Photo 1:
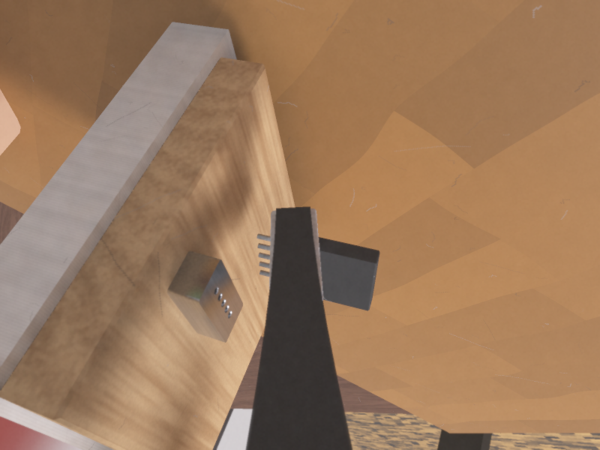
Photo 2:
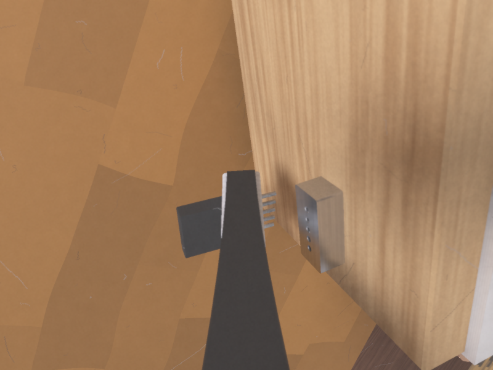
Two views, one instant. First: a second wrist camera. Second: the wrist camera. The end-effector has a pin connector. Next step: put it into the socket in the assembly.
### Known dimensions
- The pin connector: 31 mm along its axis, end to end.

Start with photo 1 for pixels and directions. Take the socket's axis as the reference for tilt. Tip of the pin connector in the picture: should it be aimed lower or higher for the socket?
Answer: higher
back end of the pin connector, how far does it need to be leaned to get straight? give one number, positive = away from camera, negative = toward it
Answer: -4°
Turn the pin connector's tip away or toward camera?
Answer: away
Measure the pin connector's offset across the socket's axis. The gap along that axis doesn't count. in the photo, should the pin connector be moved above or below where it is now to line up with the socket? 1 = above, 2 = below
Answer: 2
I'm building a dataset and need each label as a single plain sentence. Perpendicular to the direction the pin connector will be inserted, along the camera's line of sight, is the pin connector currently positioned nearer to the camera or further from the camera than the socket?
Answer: It is positioned further from the camera.
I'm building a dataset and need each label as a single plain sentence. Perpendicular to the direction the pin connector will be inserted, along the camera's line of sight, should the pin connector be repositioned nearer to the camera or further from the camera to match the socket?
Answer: It should be repositioned nearer to the camera.
